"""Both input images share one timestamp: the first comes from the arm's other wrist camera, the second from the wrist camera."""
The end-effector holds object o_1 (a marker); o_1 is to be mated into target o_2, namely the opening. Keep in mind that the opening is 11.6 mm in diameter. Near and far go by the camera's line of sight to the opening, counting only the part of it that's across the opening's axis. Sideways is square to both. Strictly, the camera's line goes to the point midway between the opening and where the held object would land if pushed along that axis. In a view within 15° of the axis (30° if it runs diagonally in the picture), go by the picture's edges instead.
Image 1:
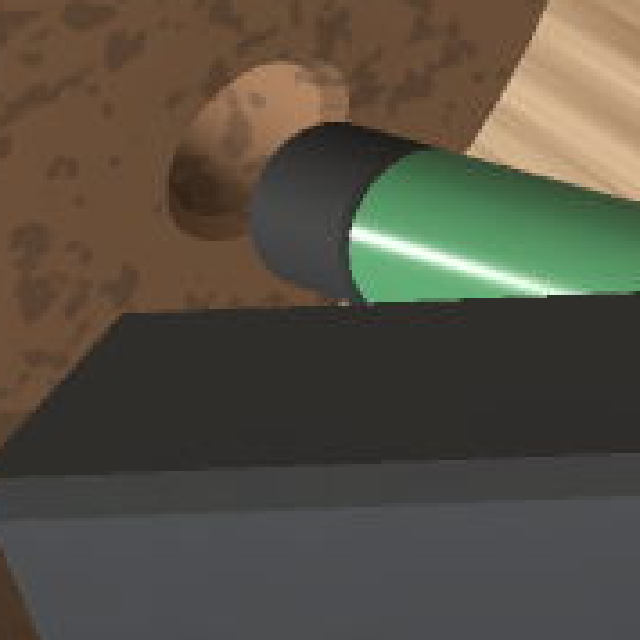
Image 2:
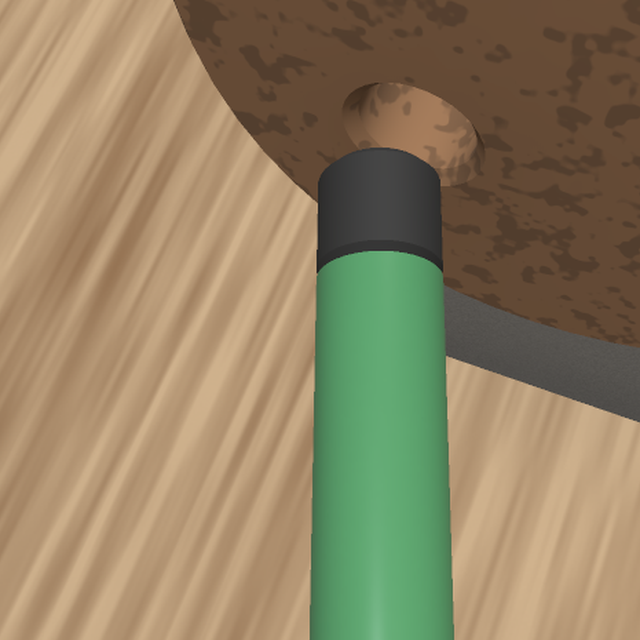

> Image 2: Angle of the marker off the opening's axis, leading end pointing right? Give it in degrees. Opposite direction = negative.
-21
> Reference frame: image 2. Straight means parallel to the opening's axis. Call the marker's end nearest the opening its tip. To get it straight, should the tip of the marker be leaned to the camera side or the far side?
Lean it 5° to the camera side.
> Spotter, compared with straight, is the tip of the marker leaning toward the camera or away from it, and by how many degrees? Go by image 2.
Away from the camera, 5°
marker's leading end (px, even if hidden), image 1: (315, 201)
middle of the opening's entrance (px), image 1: (260, 148)
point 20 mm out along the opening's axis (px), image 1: (487, 303)
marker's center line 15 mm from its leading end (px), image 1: (476, 249)
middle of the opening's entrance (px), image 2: (412, 138)
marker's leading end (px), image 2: (379, 177)
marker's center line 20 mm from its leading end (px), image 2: (380, 386)
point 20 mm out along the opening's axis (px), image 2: (331, 327)
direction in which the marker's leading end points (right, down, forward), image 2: [0.00, -0.96, 0.29]
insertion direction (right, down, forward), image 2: [0.36, -0.90, 0.26]
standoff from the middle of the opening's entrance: 5 mm
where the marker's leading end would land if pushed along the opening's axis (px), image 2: (398, 133)
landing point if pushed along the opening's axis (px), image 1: (261, 164)
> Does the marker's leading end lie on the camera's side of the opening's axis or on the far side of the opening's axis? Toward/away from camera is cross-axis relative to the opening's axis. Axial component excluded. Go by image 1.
far side
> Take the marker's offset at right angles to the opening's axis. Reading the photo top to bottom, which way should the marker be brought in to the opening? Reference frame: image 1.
Toward the top
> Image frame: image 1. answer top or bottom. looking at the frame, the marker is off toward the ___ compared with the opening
bottom
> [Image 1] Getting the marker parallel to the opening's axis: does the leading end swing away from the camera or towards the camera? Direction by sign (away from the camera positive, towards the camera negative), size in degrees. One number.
-18
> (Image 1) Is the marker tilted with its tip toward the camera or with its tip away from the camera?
It's tilted 18° with its tip away from the camera.
